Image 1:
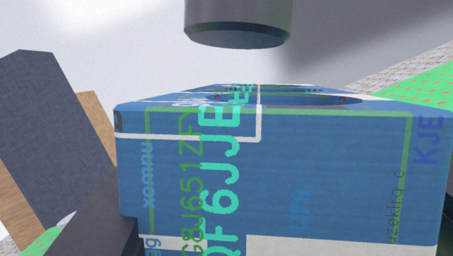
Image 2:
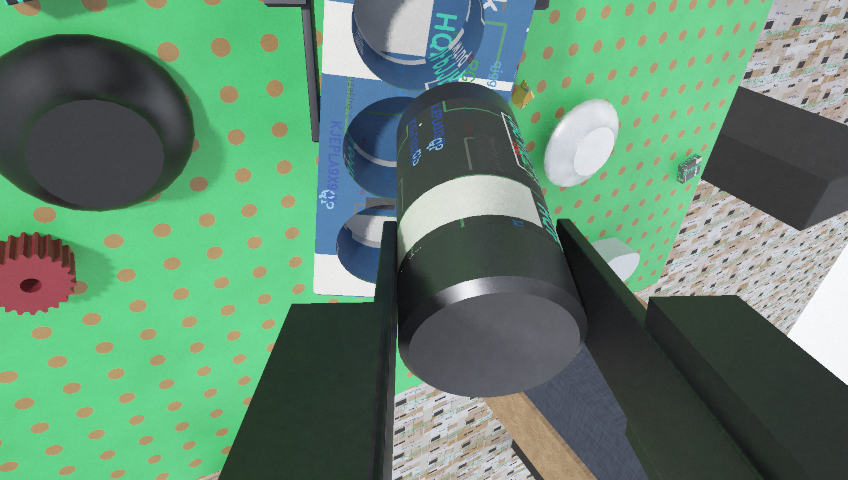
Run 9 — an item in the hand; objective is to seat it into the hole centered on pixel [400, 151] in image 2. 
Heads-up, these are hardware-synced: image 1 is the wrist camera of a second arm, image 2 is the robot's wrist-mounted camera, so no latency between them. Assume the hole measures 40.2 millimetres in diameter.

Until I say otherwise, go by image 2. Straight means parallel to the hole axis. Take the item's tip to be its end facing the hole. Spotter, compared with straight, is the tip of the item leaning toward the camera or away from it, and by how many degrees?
Toward the camera, 3°

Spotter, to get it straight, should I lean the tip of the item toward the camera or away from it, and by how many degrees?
Away from the camera, 3°

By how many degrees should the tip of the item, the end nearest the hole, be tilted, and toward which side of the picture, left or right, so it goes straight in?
4° to the left

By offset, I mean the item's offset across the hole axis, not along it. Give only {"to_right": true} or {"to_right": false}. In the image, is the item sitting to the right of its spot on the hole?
{"to_right": true}

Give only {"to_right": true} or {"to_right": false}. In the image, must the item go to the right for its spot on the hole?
{"to_right": false}

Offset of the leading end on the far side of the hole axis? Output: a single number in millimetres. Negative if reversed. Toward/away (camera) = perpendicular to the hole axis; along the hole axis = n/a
-10.7

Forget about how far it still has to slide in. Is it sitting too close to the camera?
Yes
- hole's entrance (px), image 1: (272, 89)
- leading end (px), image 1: (236, 41)
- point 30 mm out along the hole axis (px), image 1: (275, 12)
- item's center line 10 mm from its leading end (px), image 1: (238, 11)
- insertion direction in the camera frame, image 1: [-0.01, 0.98, 0.18]
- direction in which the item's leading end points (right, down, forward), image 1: [-0.05, 0.99, 0.11]
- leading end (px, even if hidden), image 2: (456, 135)
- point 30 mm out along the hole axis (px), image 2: (406, 198)
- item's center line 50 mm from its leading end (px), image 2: (475, 244)
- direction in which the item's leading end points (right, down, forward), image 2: [-0.05, -0.66, 0.75]
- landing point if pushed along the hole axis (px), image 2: (448, 112)
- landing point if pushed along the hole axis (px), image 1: (235, 91)
